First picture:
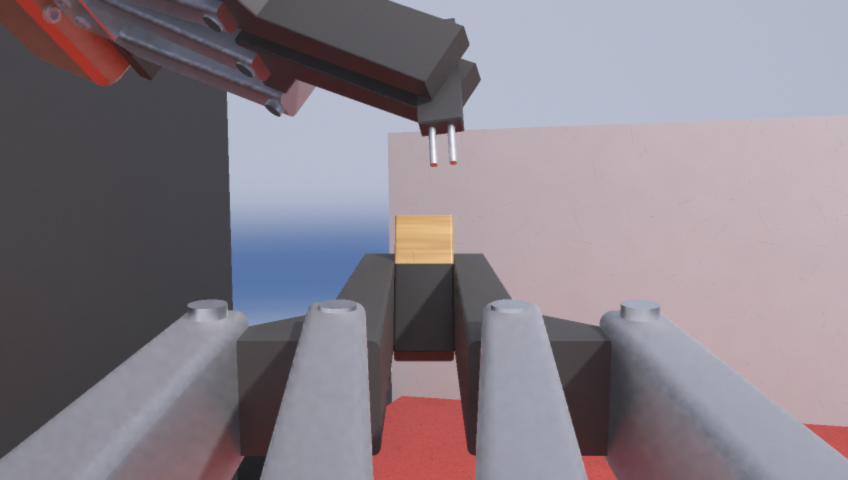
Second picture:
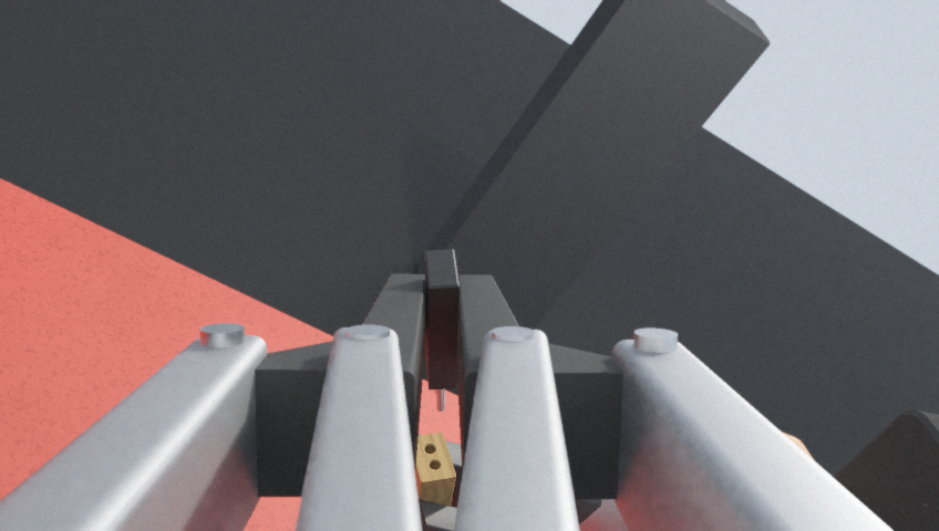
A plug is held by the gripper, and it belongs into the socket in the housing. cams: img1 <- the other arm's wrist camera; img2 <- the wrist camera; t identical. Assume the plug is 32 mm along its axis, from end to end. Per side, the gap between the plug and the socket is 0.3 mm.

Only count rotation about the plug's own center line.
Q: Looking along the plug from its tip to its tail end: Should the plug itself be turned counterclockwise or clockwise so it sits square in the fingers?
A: Counterclockwise
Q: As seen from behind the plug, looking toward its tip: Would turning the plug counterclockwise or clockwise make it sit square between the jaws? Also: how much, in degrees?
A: Clockwise, 6°
